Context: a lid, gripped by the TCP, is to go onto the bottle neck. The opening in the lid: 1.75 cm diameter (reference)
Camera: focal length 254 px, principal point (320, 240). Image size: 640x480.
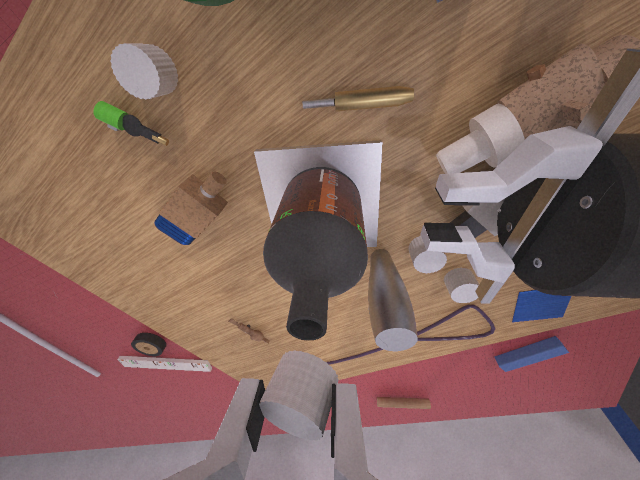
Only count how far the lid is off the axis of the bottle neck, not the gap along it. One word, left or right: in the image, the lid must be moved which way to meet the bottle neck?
left
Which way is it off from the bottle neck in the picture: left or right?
Right
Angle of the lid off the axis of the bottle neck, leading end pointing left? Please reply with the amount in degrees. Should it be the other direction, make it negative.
-16
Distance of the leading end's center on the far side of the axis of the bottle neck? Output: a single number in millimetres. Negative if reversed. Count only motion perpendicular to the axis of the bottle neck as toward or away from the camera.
10.8
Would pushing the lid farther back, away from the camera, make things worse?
Yes
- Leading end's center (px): (309, 370)
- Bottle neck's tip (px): (306, 329)
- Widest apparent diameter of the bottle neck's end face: 41 px
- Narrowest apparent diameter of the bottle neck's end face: 24 px
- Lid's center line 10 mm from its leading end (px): (298, 397)
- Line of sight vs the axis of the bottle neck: 57°
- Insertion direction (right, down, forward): [0.07, -0.60, 0.80]
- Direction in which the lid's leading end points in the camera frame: [0.33, -0.55, 0.77]
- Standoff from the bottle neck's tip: 9.7 mm
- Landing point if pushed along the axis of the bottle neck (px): (311, 345)
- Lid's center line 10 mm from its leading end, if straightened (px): (306, 399)
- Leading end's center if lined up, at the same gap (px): (303, 354)
